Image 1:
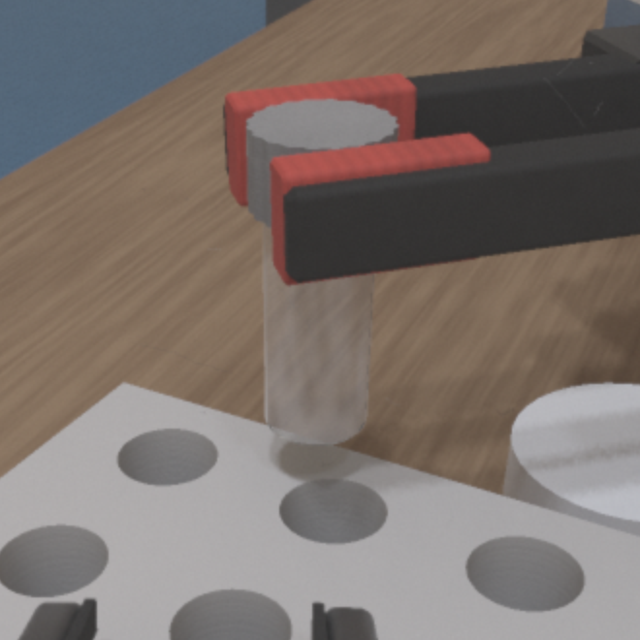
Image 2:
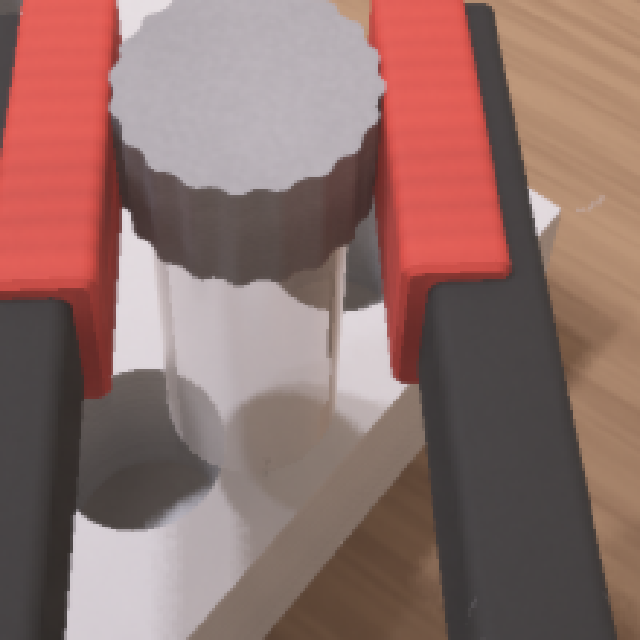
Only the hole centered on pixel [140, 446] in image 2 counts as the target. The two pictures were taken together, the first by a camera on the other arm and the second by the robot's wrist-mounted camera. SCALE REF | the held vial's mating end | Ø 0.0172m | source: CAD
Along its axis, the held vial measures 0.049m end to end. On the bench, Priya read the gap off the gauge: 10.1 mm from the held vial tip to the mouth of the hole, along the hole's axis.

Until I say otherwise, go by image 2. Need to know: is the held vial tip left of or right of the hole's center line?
Right

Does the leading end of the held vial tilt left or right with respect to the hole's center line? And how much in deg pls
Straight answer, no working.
0.0 degrees

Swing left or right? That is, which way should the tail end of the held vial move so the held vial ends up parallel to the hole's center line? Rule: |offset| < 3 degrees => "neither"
neither

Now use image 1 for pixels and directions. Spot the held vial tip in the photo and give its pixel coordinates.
(315, 420)

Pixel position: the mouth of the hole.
(333, 510)

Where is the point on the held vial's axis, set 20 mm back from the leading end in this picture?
(318, 313)

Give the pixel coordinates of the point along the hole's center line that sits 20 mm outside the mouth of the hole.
(336, 407)

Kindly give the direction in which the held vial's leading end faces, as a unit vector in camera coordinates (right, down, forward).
[0.02, 0.78, 0.63]

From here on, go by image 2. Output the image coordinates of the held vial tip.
(253, 395)

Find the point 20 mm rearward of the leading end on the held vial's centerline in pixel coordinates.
(251, 288)

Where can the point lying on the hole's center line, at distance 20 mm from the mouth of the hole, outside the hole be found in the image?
(127, 349)

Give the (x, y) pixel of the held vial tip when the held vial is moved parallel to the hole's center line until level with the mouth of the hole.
(254, 442)

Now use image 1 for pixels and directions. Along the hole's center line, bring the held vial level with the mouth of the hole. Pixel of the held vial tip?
(314, 469)
